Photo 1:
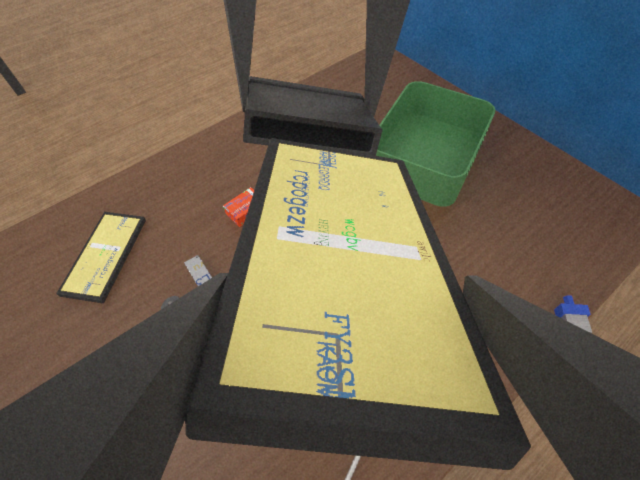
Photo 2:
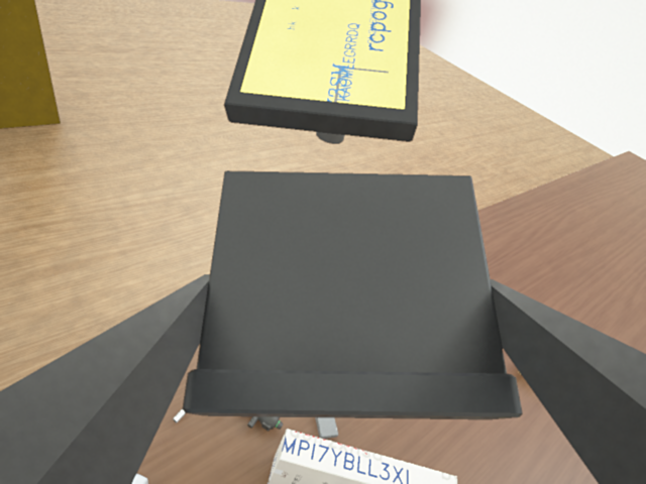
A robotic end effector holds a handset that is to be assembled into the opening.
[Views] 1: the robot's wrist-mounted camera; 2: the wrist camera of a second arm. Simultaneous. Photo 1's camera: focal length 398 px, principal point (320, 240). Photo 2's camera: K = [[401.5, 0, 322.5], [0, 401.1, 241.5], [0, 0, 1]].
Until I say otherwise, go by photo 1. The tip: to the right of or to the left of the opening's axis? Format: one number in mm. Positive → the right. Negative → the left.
6.6
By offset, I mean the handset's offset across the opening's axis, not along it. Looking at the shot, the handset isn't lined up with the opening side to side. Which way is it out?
Right
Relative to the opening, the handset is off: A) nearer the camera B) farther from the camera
B
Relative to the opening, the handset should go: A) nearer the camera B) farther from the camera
A
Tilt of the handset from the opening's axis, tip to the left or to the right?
Right
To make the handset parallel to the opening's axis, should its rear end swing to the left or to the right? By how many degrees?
6 deg right
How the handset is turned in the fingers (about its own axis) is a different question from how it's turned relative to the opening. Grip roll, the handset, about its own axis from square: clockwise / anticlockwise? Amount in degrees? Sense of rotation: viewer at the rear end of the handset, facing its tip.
9 deg clockwise
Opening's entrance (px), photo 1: (313, 135)
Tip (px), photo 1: (336, 158)
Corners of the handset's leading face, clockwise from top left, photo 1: (270, 137), (404, 160), (399, 178), (267, 156)
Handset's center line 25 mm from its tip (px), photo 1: (338, 185)
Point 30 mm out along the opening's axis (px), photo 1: (320, 162)
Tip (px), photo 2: (319, 123)
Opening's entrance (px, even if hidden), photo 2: (346, 189)
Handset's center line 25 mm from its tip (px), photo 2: (329, 63)
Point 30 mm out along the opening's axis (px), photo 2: (345, 104)
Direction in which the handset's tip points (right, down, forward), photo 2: [-0.12, 0.90, -0.43]
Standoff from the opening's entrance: 22.9 mm
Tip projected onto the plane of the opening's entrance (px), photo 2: (318, 189)
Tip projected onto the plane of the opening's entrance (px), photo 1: (329, 138)
